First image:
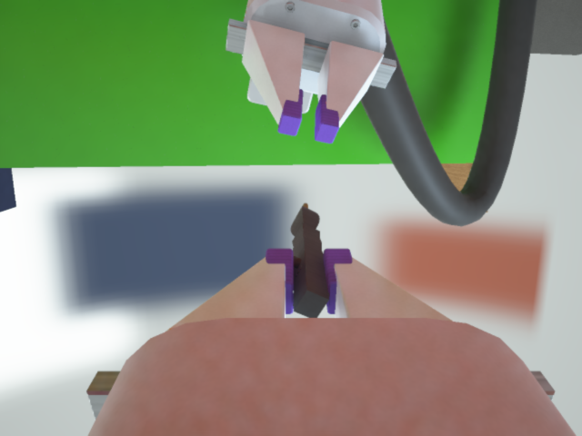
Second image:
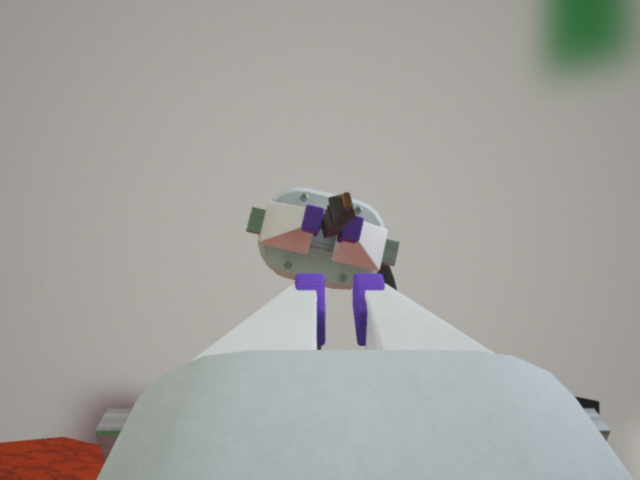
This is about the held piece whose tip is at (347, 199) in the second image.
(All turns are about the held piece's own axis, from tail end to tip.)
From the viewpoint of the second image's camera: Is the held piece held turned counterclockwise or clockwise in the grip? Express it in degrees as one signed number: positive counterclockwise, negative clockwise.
27

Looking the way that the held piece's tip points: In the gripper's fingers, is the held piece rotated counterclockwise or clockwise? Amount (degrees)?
Clockwise, 27 degrees

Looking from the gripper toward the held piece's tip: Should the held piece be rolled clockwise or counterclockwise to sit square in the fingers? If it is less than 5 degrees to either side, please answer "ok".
Counterclockwise

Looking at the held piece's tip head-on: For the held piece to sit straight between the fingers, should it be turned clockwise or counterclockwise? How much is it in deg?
Clockwise, 27 degrees

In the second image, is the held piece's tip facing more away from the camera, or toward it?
Toward

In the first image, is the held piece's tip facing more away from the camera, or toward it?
Away
